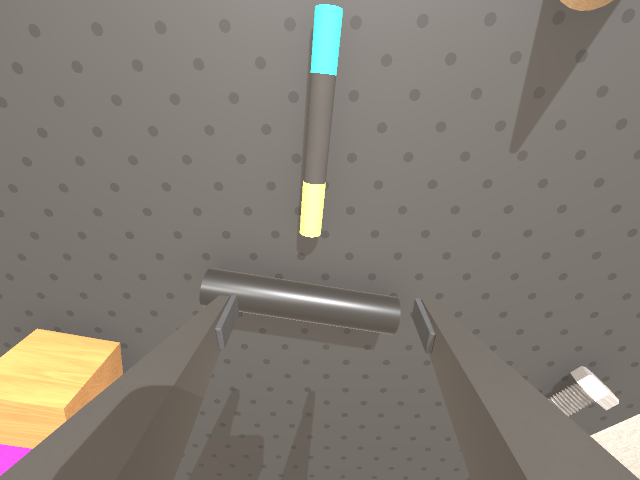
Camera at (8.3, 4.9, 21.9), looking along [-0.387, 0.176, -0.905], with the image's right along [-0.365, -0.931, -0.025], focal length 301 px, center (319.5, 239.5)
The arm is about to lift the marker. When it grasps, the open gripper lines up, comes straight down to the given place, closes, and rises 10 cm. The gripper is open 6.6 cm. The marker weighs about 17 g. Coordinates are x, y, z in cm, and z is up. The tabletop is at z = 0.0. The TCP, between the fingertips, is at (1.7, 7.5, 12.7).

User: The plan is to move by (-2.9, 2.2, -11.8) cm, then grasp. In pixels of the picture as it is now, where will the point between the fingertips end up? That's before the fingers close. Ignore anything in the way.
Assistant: (312, 248)

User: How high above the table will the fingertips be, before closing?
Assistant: 0.9 cm

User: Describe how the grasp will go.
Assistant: The fingers miss it, and close on air.

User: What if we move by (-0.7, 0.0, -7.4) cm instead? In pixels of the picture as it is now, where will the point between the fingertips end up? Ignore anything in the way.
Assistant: (330, 238)

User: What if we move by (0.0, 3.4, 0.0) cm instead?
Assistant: (244, 330)

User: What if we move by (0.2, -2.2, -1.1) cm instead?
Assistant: (374, 268)

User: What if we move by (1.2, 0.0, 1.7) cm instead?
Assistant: (310, 309)

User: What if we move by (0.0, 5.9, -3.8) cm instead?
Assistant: (221, 292)

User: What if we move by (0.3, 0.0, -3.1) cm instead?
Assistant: (323, 259)

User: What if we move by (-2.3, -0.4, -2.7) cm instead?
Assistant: (349, 305)

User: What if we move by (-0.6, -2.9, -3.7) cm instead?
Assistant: (386, 250)
